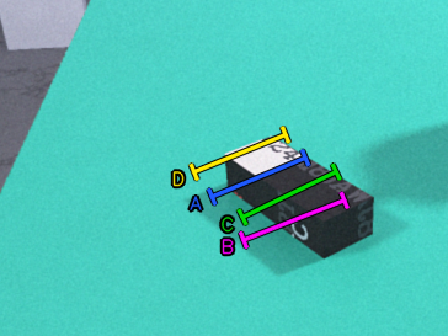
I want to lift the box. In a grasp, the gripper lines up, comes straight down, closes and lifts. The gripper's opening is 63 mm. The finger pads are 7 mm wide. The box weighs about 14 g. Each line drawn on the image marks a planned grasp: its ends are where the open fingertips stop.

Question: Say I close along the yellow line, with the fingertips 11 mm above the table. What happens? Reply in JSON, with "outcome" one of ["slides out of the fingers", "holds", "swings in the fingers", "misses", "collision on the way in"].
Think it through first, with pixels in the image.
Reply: Open fingertips: [194, 171] and [285, 134]
Way in: clear.
Between the pads: nothing. They close 7 mm to the side of it.
Answer: {"outcome": "misses"}
